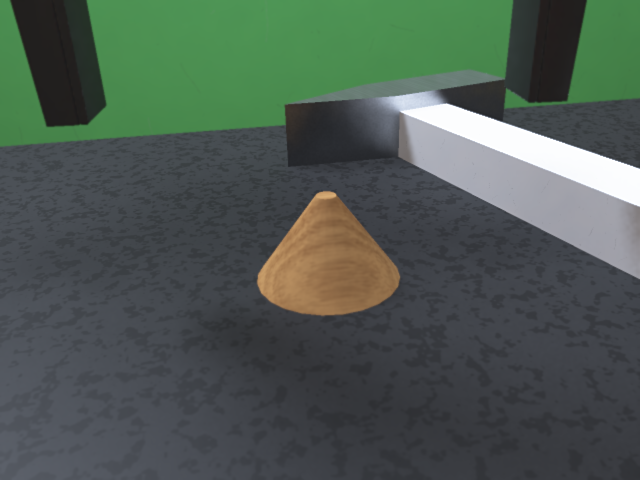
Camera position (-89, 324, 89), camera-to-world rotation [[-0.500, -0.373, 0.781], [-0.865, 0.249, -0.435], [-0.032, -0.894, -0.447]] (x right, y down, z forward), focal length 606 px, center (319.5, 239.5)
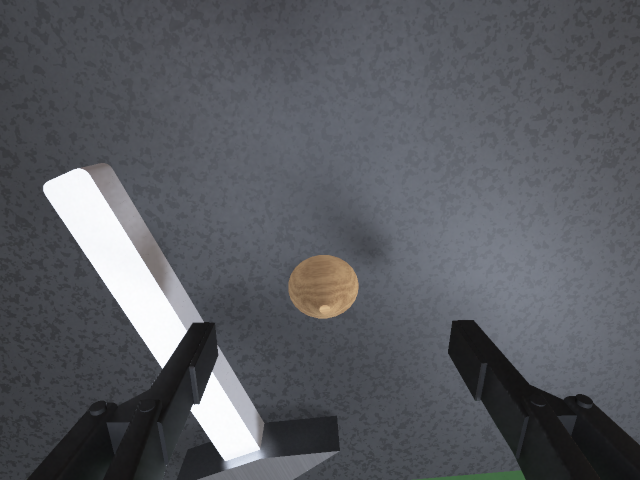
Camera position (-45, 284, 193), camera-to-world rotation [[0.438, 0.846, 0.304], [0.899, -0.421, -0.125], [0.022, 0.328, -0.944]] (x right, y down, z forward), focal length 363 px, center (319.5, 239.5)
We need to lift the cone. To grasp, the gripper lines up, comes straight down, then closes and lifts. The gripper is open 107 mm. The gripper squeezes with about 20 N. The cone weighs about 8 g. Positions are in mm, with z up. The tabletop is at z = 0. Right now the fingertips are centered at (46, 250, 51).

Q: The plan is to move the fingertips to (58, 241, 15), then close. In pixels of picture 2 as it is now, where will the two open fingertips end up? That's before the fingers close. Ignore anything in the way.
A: (228, 323) and (418, 321)

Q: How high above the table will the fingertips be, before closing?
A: 15 mm

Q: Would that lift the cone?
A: No

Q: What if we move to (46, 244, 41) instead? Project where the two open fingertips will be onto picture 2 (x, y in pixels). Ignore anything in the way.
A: (212, 331) and (432, 329)

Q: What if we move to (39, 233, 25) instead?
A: (193, 312) and (397, 310)

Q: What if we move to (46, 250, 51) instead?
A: (217, 338) and (450, 336)

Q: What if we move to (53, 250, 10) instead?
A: (240, 306) and (428, 305)

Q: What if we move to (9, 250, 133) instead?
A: (26, 432) and (529, 425)
